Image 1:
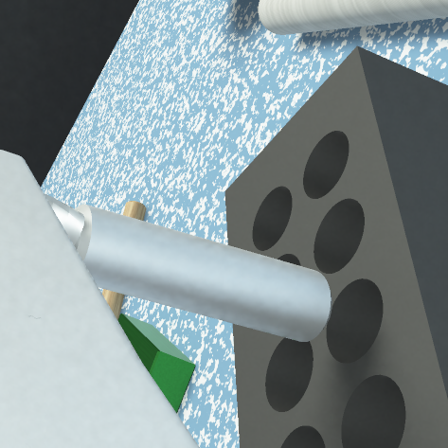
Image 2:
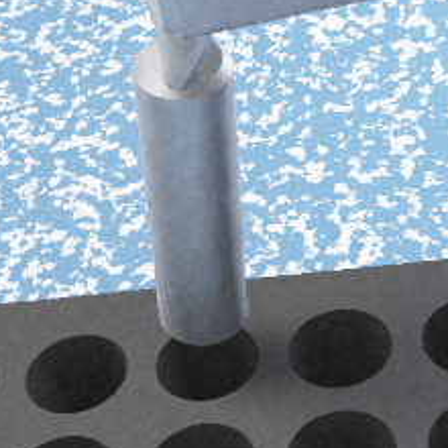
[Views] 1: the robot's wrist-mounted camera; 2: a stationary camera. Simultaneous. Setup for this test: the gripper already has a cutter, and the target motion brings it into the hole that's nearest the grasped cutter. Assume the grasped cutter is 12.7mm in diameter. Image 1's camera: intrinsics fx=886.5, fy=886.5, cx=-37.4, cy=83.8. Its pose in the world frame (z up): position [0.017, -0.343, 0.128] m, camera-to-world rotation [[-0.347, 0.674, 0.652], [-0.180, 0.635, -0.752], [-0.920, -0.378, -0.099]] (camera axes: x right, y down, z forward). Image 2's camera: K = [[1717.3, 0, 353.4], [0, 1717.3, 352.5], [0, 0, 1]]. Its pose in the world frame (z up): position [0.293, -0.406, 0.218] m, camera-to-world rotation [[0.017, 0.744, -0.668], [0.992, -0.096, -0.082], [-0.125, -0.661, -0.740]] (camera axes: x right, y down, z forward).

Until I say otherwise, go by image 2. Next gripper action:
Tilt the cutter's back end 7° left and 2° away from the camera, pivoting on its leading end. Shift the cutter 1.2 mm left. Then push it straight in.
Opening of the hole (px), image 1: [353, 320]
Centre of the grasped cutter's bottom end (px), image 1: [313, 307]
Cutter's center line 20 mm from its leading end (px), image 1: [213, 279]
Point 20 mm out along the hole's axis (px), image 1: [254, 280]
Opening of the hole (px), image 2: [207, 360]
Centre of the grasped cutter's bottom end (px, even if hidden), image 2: [203, 318]
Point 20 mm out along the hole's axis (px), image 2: [180, 266]
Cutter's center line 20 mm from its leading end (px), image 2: [195, 218]
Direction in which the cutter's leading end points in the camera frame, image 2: [-0.01, 0.67, 0.75]
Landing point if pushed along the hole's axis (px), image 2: [214, 357]
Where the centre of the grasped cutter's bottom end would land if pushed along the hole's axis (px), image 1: [356, 324]
